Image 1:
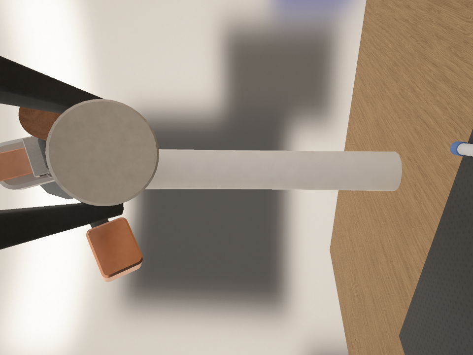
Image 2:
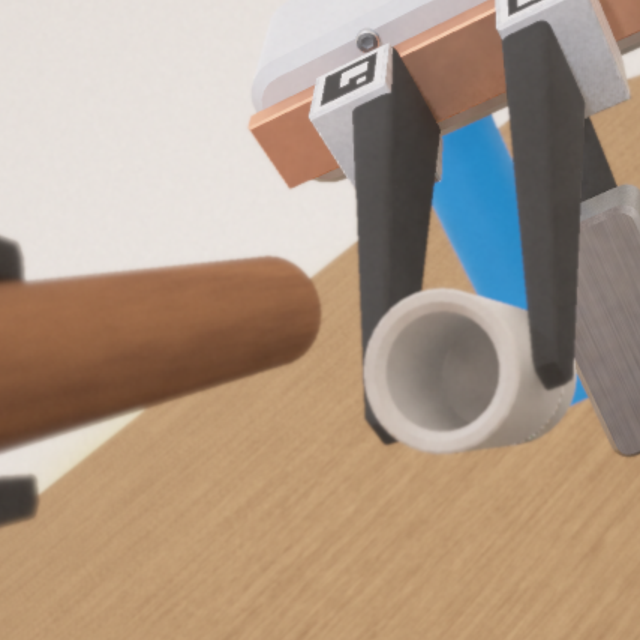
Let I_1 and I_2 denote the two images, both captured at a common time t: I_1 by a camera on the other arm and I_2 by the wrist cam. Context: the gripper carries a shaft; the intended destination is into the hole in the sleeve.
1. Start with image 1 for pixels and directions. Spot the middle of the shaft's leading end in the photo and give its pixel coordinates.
(44, 115)

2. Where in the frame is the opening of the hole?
(94, 162)

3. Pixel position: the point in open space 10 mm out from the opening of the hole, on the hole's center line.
(92, 164)

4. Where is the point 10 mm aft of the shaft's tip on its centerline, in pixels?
(51, 119)

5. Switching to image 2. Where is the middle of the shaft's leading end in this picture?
(270, 311)

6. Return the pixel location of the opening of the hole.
(438, 371)

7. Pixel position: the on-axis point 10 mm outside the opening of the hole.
(412, 369)

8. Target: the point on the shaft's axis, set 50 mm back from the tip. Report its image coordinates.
(19, 363)

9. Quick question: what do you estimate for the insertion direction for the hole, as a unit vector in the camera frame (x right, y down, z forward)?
[0.38, -0.02, 0.93]

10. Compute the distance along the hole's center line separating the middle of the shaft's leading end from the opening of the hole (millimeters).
12.8 mm

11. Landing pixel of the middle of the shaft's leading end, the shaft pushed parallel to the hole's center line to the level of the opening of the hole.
(313, 318)

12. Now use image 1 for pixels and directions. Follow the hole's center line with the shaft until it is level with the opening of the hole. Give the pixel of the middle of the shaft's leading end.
(42, 107)

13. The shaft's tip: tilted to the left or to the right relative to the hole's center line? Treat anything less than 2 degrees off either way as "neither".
Left

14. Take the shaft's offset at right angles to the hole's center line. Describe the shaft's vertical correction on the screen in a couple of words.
Move it down

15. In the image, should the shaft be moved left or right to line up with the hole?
Right

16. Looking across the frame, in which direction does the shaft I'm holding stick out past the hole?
To the left.

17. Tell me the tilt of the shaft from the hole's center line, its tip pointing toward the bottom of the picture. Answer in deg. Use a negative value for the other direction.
2.3

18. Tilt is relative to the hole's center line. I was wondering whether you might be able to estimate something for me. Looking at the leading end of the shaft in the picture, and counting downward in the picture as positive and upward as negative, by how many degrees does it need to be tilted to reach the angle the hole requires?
-2.3°

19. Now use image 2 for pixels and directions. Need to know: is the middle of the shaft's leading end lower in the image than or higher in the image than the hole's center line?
Higher

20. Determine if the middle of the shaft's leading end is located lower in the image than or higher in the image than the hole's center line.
Higher
